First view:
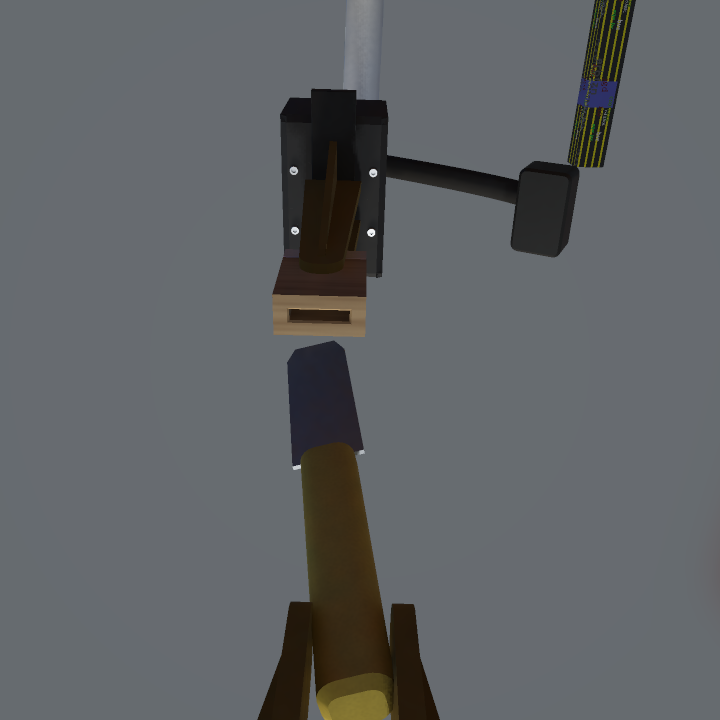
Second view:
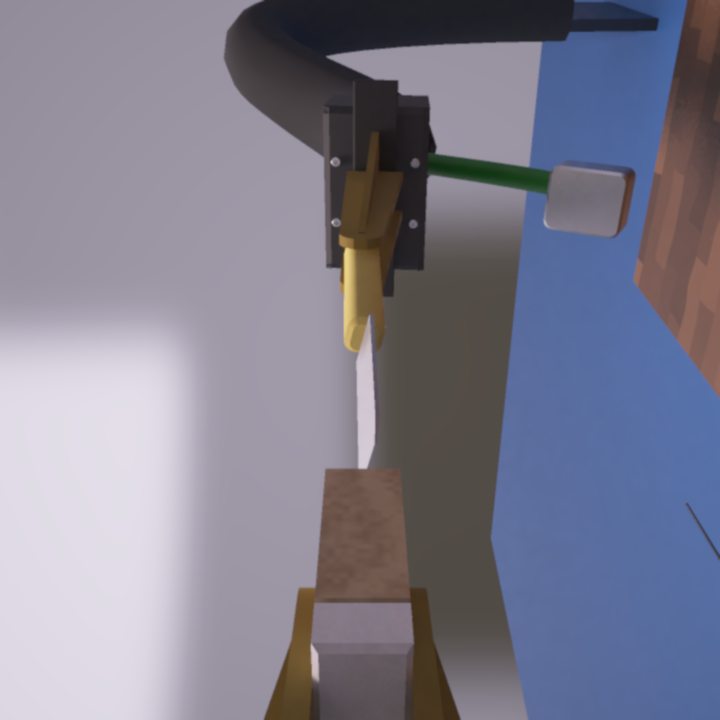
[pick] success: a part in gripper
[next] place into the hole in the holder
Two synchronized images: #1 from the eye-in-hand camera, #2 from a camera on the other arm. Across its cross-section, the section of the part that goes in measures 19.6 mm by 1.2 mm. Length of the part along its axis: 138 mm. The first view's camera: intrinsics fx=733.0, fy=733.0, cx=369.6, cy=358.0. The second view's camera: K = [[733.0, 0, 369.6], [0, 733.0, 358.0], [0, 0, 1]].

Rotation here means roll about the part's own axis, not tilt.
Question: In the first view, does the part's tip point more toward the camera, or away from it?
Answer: away
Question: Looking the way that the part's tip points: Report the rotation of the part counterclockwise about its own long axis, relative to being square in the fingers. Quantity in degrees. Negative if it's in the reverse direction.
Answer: +13
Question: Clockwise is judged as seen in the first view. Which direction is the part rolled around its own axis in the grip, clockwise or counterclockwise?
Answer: counterclockwise
